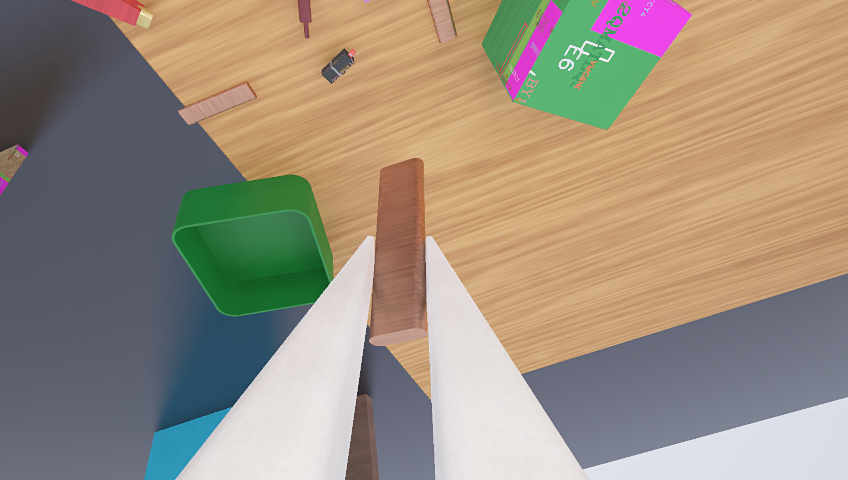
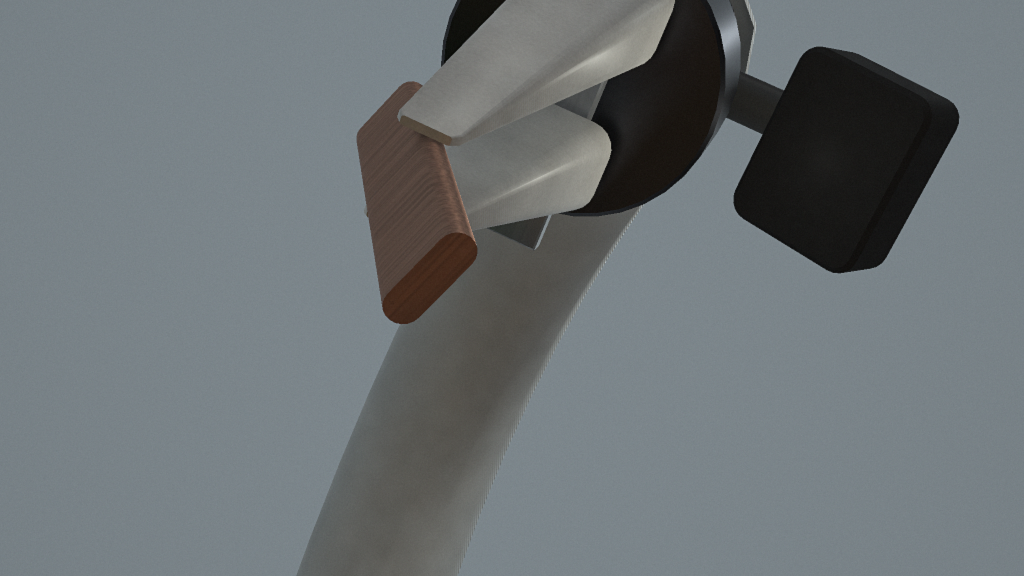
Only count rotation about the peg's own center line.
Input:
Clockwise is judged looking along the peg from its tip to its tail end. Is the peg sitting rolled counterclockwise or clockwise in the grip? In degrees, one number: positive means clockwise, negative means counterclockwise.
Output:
23

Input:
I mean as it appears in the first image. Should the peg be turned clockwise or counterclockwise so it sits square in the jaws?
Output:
Clockwise

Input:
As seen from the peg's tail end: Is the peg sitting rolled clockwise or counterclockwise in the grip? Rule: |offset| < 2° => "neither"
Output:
Counterclockwise

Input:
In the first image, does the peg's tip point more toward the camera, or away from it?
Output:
Away
